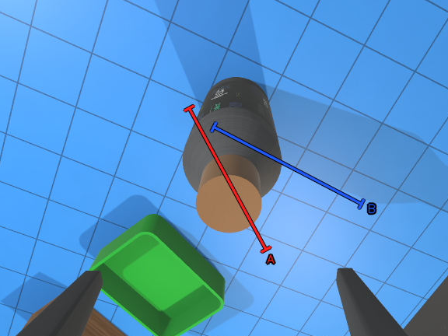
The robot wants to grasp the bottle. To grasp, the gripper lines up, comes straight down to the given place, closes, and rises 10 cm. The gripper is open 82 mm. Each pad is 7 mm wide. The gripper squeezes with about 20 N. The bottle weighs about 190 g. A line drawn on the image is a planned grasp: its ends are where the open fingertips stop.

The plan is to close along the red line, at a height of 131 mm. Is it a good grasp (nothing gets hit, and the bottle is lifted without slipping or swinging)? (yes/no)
yes
